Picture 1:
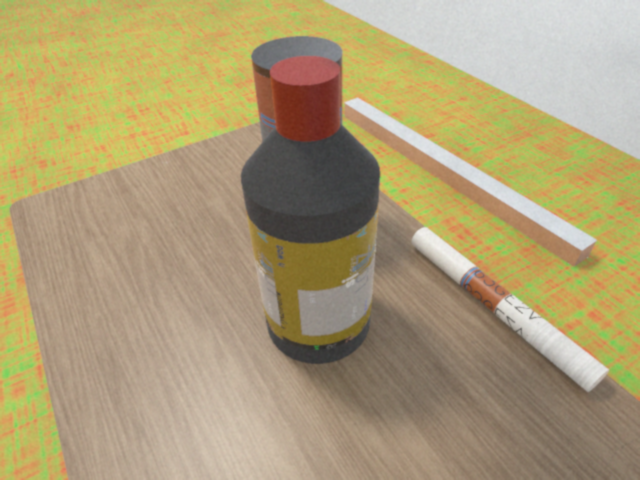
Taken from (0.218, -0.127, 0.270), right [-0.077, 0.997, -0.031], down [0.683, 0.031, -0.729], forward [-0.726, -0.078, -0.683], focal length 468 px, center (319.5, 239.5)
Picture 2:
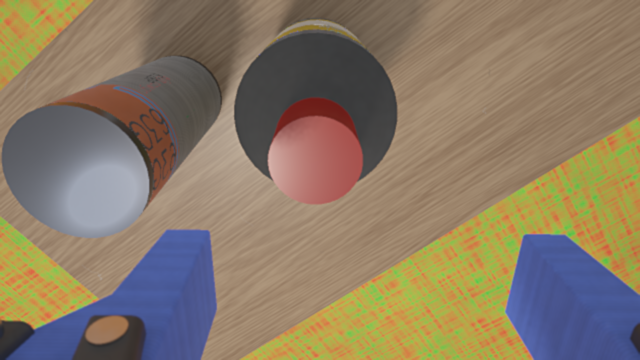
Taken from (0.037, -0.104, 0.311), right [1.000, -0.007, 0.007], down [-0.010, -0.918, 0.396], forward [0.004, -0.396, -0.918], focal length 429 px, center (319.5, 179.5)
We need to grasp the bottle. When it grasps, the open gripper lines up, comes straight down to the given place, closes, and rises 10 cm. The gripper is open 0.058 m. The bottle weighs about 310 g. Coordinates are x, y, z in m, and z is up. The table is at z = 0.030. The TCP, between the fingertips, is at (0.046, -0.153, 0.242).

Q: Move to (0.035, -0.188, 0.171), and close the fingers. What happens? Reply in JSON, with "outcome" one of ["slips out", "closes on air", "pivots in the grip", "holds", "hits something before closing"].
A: {"outcome": "closes on air"}
